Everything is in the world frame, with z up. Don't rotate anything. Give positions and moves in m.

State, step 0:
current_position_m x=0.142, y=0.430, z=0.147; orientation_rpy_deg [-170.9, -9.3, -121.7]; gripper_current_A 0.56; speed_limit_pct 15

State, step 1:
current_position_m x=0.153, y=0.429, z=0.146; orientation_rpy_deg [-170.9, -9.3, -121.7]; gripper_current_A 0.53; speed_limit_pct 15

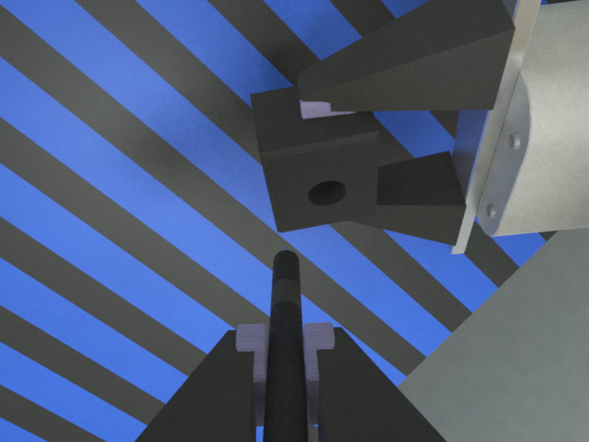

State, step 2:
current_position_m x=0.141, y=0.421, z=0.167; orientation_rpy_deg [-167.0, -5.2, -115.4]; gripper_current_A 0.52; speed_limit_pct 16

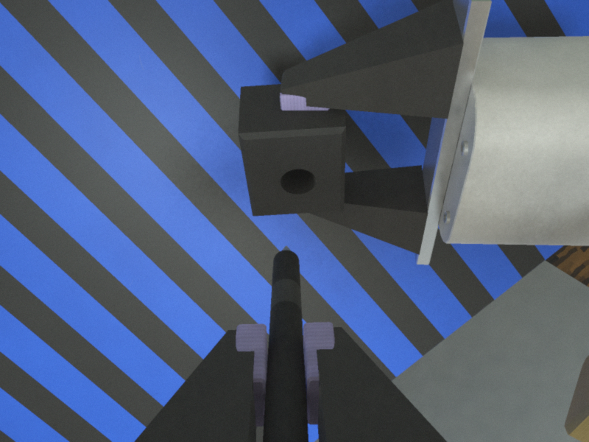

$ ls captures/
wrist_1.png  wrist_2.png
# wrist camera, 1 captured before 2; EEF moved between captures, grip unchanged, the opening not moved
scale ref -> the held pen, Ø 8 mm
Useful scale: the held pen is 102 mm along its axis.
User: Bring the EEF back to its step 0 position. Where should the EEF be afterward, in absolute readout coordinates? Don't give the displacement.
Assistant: x=0.142, y=0.430, z=0.147
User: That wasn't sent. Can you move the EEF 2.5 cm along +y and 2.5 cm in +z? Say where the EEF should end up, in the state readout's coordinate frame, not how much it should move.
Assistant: x=0.141, y=0.446, z=0.192
